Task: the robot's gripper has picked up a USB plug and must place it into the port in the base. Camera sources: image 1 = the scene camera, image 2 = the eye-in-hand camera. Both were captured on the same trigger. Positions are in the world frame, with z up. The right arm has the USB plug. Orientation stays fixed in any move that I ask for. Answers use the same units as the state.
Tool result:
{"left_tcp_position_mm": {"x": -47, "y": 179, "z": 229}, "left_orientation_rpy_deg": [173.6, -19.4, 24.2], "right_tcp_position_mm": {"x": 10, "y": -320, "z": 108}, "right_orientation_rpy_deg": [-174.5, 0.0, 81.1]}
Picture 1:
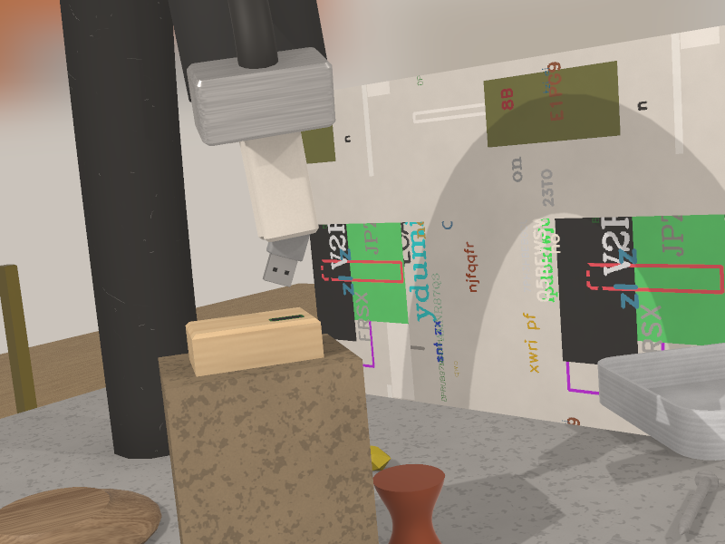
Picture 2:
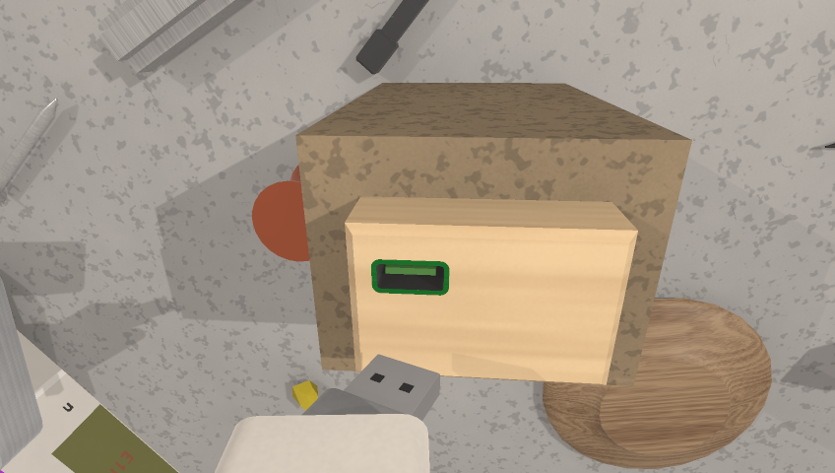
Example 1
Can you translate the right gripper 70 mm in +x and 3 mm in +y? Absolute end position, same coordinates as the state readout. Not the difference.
{"x": 80, "y": -317, "z": 108}
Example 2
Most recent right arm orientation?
[-174.5, 0.0, 81.1]
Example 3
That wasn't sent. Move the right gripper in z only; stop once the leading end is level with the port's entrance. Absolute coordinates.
{"x": 10, "y": -320, "z": 94}
